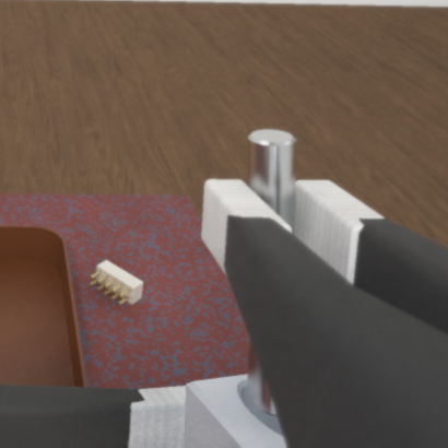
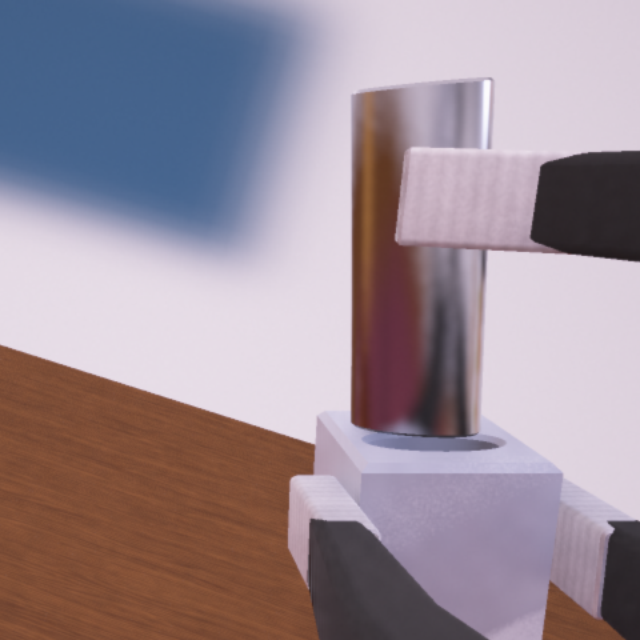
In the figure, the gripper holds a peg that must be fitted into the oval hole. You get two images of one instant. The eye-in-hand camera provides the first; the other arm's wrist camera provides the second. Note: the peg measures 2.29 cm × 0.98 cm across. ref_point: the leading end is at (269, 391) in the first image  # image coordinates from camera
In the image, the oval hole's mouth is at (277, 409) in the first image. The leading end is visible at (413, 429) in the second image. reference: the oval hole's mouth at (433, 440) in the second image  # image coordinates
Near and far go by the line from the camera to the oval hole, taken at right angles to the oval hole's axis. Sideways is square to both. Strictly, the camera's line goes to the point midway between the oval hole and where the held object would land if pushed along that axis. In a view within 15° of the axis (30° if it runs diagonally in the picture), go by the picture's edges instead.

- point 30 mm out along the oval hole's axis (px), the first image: (284, 284)
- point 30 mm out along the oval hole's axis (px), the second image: (448, 276)
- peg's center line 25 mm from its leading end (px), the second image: (416, 293)
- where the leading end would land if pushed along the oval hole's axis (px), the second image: (412, 440)
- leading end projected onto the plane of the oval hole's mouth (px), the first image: (269, 400)
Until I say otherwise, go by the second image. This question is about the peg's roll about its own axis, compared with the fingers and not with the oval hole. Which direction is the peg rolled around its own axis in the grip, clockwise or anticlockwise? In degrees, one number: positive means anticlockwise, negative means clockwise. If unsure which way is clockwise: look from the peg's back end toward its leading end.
-14
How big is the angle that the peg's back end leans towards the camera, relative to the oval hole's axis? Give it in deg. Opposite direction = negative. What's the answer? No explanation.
2
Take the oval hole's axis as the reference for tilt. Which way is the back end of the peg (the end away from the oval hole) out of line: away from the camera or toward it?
Toward it
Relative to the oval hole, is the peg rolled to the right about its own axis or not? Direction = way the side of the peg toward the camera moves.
no
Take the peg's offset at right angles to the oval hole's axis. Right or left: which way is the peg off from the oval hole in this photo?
It's off to the left.
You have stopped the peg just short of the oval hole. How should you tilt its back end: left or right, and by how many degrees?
Right, 3°
